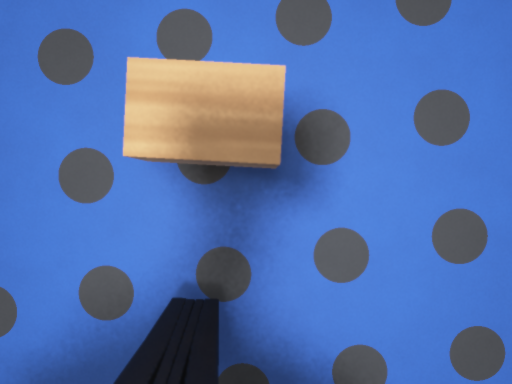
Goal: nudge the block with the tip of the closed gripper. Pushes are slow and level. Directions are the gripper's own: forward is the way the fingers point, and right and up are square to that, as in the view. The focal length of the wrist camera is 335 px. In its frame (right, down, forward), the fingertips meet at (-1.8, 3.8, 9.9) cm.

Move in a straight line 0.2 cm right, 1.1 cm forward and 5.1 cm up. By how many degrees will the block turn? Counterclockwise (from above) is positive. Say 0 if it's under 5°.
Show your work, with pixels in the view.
The push goes from (195, 319) to (206, 143).
In the view, it goes mostly up.
The center of mass is at (209, 118).
The push's line passes through the center of mass.
Pushing up, through the center of mass, slides it with almost no turn.
Answer: 0

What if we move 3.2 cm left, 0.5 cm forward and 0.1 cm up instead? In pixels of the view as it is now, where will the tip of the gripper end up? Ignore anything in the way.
(96, 304)

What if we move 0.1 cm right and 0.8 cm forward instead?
(204, 305)
